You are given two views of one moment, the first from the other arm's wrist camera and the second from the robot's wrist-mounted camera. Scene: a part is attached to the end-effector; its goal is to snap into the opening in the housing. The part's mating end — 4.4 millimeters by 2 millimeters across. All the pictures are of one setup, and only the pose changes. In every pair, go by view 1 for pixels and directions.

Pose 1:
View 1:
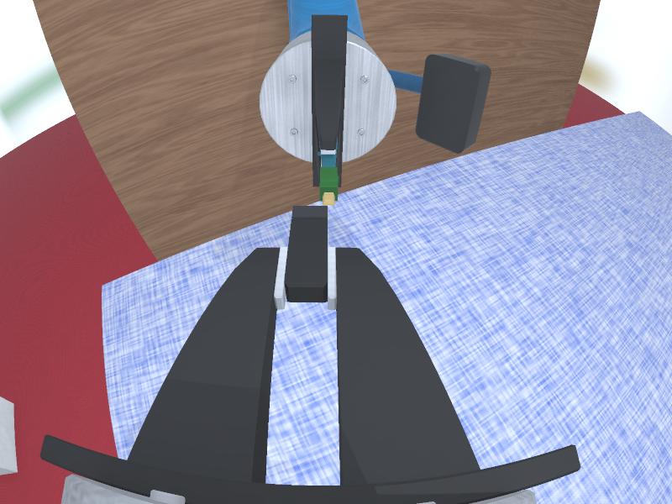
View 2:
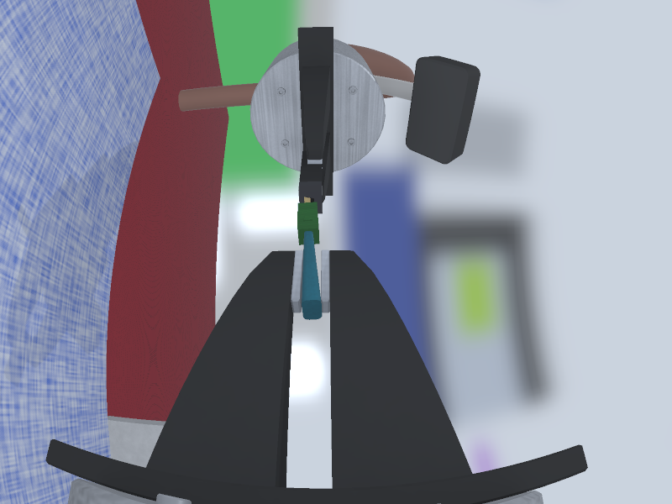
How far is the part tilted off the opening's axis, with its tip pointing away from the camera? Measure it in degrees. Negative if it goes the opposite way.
3
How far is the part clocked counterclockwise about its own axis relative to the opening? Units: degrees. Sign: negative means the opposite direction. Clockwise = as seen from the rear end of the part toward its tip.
0
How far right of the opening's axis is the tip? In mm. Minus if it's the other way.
6
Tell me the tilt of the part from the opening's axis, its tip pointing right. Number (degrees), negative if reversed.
0
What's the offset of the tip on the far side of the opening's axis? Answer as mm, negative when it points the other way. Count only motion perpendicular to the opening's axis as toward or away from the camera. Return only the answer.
0
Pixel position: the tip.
[328, 203]
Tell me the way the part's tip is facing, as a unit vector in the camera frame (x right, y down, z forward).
[0.02, 0.75, -0.67]
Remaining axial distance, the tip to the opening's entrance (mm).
8 mm

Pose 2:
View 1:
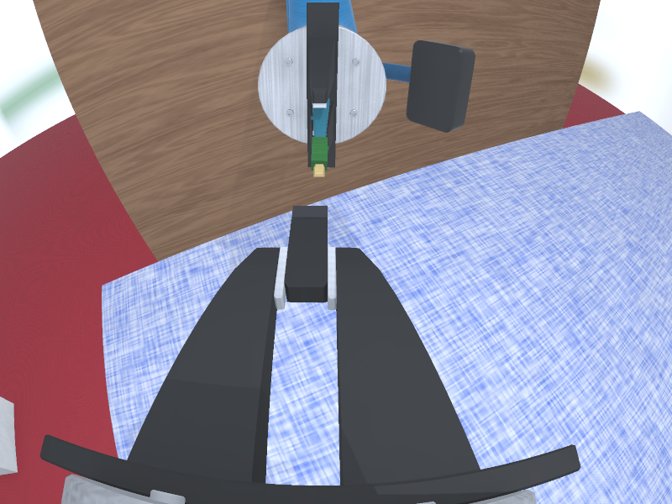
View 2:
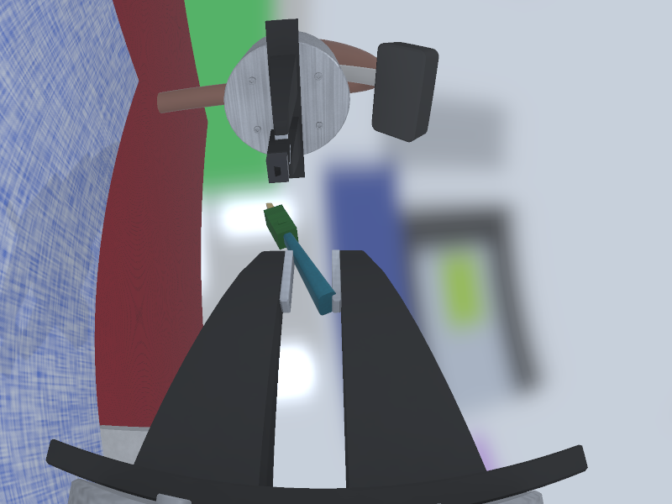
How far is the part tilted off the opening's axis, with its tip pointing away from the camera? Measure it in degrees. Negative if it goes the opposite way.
22
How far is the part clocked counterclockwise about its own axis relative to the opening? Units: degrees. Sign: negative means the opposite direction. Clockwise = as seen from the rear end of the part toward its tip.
1
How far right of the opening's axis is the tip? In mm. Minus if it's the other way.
2
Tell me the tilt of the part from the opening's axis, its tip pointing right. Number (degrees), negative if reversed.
1
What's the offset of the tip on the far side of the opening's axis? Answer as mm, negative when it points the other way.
1
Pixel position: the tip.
[319, 175]
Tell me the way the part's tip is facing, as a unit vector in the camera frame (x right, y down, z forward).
[0.01, 0.92, -0.40]
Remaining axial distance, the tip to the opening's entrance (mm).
28 mm
